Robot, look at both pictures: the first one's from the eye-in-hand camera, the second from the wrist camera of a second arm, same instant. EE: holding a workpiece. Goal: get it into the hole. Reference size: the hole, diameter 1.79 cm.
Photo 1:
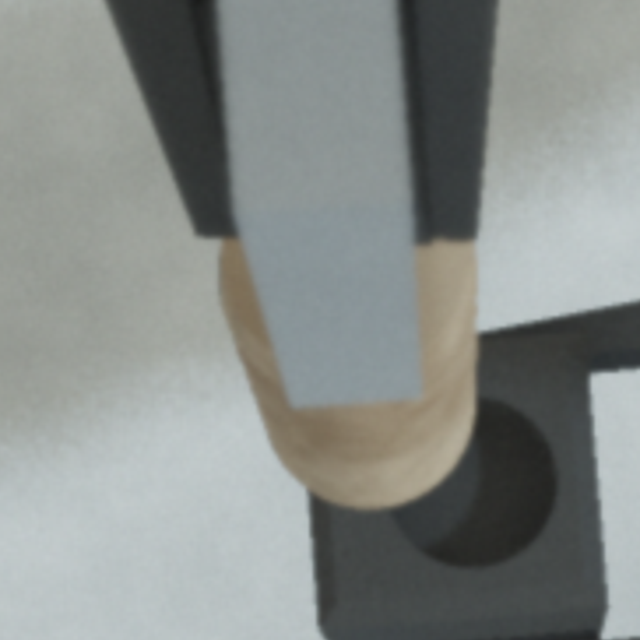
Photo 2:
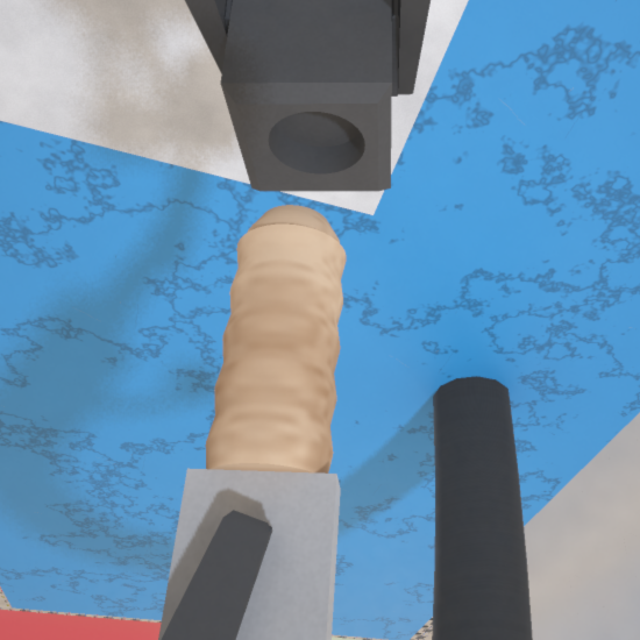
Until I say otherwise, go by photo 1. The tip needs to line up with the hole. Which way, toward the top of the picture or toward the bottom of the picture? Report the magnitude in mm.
Down, 3.6 mm

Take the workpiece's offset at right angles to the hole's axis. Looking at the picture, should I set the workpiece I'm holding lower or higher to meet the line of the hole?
lower

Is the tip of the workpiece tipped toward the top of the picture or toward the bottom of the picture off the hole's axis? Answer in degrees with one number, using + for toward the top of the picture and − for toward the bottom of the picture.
-2

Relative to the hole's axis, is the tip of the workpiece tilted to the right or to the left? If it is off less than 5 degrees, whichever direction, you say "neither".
neither

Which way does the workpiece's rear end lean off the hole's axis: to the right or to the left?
Right
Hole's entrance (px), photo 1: (471, 482)
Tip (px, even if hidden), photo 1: (370, 421)
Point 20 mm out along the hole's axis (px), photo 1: (465, 439)
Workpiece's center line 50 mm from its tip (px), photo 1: (343, 245)
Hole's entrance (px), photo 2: (316, 144)
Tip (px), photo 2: (295, 225)
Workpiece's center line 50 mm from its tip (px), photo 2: (265, 493)
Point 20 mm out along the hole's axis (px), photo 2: (311, 236)
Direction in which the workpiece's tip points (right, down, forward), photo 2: [0.04, -0.87, 0.49]
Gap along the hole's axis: 11.8 mm
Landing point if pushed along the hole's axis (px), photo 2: (299, 174)
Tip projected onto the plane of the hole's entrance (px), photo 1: (379, 447)

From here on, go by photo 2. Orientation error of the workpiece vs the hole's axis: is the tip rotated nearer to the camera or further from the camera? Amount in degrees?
Further, 2 degrees
